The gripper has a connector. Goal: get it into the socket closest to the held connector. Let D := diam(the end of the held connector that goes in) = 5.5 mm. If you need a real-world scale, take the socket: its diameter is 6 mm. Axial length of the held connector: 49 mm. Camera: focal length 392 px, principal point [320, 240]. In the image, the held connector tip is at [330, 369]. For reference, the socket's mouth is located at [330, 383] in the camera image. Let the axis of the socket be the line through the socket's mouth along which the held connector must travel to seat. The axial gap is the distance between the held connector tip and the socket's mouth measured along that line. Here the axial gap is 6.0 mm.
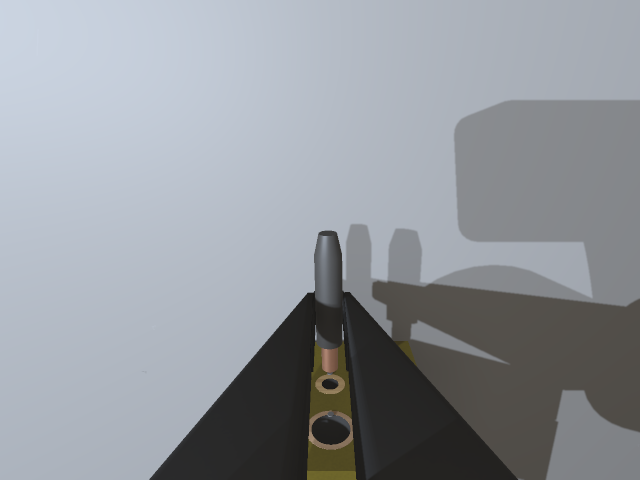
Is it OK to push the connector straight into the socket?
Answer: Yes. It's lined up and straight, so push it straight in.

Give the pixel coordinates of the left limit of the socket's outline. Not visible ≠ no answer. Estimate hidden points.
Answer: [321, 384]

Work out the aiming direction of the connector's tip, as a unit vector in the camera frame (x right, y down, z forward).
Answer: [0.02, 0.95, 0.32]

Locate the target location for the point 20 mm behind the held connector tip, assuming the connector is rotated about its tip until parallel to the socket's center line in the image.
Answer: [329, 318]

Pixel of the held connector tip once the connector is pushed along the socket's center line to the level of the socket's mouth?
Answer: [330, 383]
